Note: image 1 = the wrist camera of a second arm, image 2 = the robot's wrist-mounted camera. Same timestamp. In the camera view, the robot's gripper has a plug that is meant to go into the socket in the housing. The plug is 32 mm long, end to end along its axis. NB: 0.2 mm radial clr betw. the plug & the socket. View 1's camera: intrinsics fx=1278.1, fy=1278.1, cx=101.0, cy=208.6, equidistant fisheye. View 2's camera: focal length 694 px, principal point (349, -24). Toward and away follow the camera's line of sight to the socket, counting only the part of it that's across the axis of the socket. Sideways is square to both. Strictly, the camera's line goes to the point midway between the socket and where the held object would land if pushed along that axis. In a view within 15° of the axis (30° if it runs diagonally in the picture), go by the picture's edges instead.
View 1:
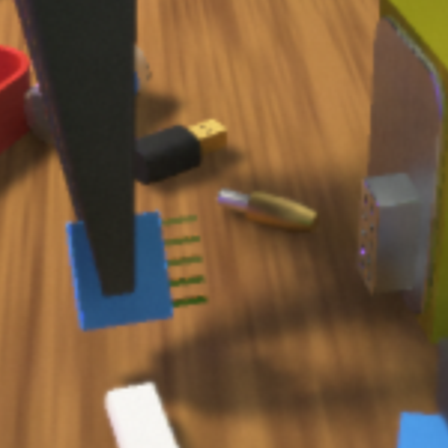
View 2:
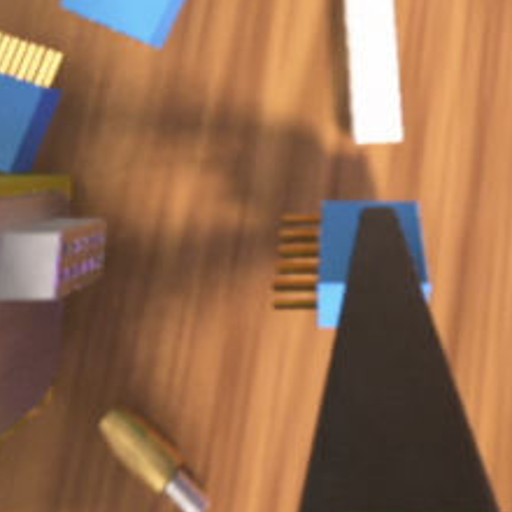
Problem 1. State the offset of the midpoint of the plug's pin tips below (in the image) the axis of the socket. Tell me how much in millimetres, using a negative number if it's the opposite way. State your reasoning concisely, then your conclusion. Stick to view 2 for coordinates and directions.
Leading end at (278, 259), socket at (83, 255)
Gap along the axis ≈ 43.7 mm
Pushed straight in, it lands at (82, 259)
Its miss has a component of 4.0 px toward the bottom of the picture
Scale that way ≈ 4.88 px/mm
Offset = 4.0 / 4.88 = 0.8 mm
So: 0.8

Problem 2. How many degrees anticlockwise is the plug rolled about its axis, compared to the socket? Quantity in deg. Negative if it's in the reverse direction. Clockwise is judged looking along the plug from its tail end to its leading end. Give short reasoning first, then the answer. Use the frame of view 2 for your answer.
Across its leading end, its midline runs from (277, 247) to (278, 271)
Matched to the socket, that would run from (278, 244) to (278, 275)
So it's rolled about 33° anticlockwise
So: 33

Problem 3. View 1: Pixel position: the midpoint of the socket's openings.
(366, 237)

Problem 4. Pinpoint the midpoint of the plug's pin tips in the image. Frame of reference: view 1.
(200, 258)

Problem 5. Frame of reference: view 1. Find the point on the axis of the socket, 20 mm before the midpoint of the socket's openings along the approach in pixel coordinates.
(292, 248)

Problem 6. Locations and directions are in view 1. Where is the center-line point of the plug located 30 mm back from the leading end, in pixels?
(81, 275)

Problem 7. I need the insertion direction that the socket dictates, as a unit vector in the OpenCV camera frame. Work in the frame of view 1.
[0.99, -0.14, 0.09]

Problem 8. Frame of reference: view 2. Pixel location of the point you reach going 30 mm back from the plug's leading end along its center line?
(413, 260)

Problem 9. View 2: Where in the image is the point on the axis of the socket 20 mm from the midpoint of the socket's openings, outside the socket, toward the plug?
(172, 255)

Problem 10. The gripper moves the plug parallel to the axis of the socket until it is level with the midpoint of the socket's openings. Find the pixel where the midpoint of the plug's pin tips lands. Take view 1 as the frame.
(366, 233)
